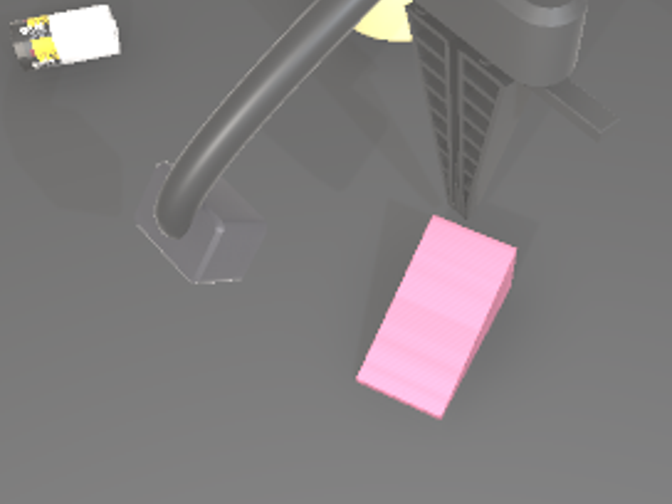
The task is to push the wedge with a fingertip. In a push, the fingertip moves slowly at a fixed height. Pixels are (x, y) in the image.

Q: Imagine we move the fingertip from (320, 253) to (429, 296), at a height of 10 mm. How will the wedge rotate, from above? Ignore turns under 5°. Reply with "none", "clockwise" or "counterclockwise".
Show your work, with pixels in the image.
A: In the image, it goes mostly right.
The center of mass is at (447, 302).
The push's line passes through the center of mass.
Pushing right, through the center of mass, slides it with almost no turn.
Answer: none
